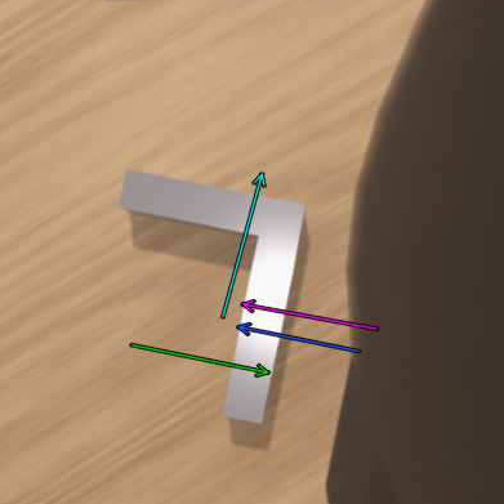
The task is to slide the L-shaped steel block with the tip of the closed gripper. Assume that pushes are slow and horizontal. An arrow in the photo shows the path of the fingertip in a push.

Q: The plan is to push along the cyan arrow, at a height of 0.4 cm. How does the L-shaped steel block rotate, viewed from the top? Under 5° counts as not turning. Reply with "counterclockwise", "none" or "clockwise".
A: none
